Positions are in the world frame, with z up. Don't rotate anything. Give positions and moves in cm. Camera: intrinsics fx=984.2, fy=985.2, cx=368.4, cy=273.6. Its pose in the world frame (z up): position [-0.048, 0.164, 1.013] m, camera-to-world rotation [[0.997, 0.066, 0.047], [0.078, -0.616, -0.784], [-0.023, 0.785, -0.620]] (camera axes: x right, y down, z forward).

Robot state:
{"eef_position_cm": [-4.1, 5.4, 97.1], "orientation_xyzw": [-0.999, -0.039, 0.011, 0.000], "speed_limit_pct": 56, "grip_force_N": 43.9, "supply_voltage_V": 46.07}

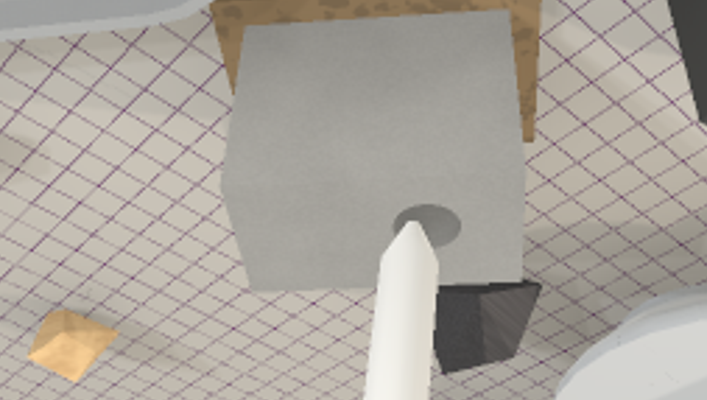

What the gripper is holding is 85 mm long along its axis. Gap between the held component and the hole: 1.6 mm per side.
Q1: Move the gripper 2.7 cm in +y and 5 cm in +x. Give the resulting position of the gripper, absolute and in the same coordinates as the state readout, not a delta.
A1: [0.9, 8.1, 97.1]
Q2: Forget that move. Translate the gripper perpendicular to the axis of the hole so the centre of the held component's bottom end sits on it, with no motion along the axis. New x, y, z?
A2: [-3.7, 3.8, 97.1]
